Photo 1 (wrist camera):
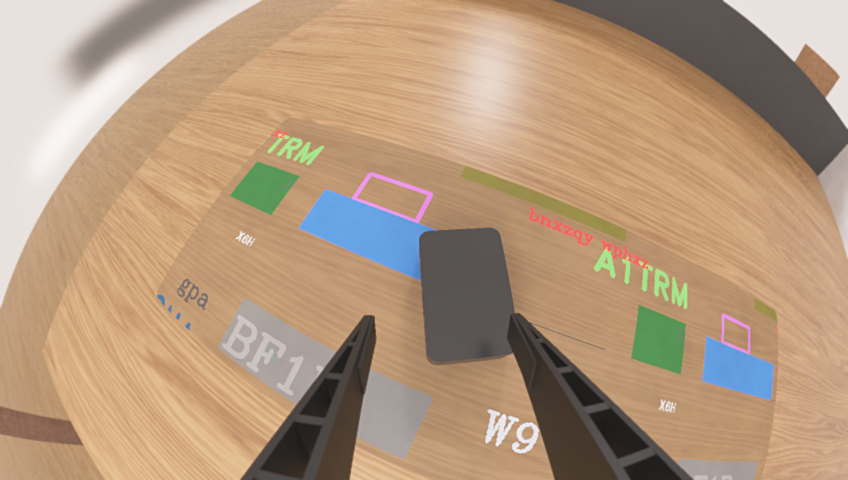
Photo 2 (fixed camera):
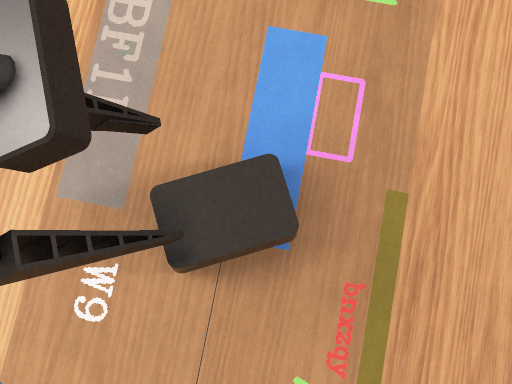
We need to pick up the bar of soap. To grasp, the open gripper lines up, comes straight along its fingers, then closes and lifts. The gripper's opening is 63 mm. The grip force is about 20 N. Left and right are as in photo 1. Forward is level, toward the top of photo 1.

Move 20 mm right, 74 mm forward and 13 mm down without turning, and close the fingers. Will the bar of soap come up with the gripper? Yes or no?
No

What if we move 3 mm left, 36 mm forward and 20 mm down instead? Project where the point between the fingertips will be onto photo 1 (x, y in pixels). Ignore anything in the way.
(433, 273)
